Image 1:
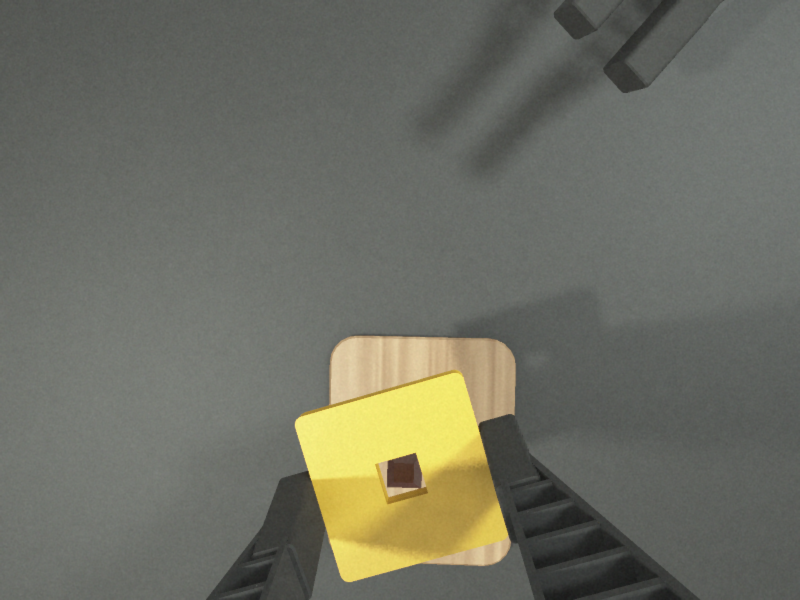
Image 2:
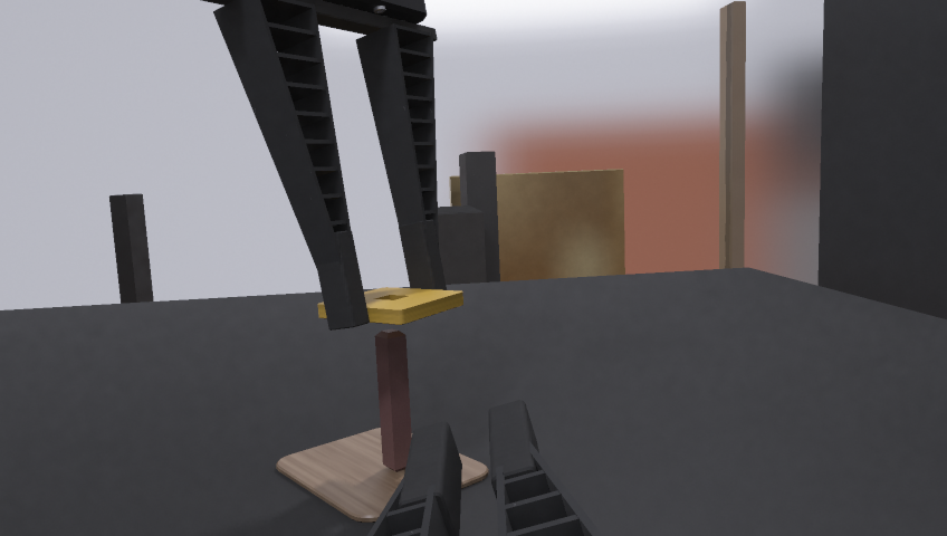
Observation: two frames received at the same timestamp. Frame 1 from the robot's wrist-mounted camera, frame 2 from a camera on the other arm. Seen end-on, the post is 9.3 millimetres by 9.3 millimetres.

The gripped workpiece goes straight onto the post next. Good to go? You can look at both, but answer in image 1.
No. Turn the gripped workpiece 17 deg clockwise, as seen from its tail end. Move the gripped workpiece 3 mm away from the camera. Then guide it straight on.
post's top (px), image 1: [404, 472]
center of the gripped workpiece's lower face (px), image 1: [402, 471]
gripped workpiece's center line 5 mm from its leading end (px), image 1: [401, 477]
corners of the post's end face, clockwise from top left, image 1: [394, 462], [414, 463], [413, 483], [394, 482]
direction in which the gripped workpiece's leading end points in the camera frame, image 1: [0.04, -0.05, 1.00]
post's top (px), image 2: [390, 330]
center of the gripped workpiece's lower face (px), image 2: [392, 311]
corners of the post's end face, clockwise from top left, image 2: [381, 330], [391, 328], [398, 330], [388, 332]
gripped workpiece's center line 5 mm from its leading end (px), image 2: [391, 299]
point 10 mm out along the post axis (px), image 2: [388, 306]
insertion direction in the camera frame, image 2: [0.04, 0.99, 0.13]
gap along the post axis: 9 mm
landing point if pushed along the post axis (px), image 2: [393, 331]
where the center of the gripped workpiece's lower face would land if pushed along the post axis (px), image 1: [404, 462]
